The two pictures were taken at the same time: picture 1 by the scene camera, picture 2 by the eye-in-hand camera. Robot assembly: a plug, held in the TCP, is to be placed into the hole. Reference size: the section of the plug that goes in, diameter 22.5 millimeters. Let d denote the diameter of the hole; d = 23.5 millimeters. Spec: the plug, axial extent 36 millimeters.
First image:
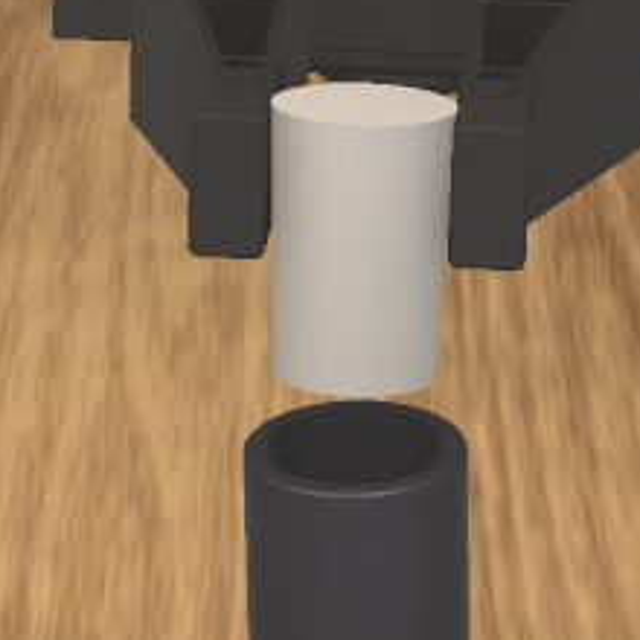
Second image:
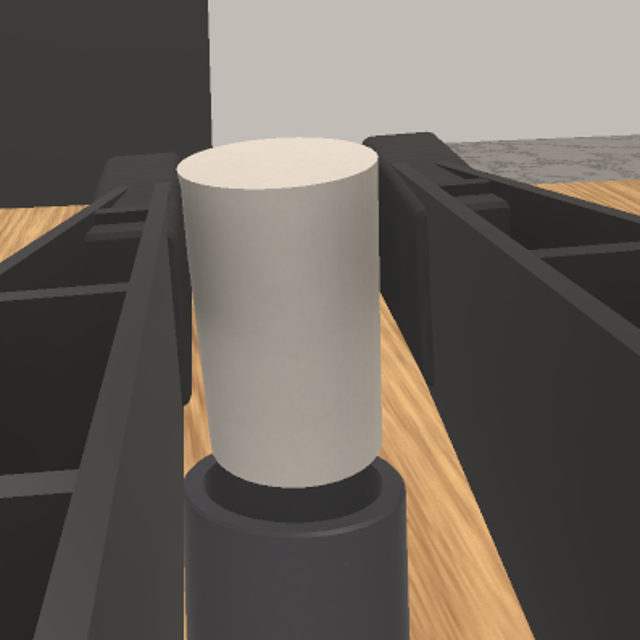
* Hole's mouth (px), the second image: (292, 480)
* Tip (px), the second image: (295, 438)

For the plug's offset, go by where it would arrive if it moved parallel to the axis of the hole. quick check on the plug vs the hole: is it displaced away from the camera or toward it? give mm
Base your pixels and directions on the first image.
away from the camera, 5.7 mm

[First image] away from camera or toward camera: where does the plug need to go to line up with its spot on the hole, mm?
toward camera, 5.7 mm
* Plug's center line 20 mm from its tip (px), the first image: (360, 223)
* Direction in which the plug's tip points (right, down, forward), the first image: [-0.04, 0.97, 0.24]

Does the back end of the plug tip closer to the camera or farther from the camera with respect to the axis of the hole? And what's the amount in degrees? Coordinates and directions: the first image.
8° farther

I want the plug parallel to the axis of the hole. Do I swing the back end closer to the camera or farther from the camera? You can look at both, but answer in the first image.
Closer
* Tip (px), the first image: (354, 373)
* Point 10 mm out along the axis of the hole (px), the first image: (353, 375)
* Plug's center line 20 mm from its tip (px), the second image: (285, 286)
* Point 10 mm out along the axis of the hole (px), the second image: (290, 404)
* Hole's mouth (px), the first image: (354, 445)
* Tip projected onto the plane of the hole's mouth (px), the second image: (297, 499)

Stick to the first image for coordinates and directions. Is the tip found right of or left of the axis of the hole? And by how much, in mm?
0.2 mm right

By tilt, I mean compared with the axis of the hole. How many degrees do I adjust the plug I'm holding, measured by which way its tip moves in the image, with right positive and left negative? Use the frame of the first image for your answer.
3°
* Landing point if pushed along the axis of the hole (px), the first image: (356, 427)
